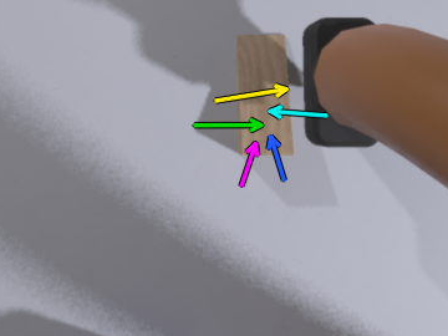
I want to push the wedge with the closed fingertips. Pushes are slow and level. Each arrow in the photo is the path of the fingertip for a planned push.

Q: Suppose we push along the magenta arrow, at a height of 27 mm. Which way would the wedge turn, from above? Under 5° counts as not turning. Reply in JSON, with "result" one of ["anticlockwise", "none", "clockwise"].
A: {"result": "none"}

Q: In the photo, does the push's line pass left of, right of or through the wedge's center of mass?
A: Through it

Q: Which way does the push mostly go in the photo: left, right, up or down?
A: up
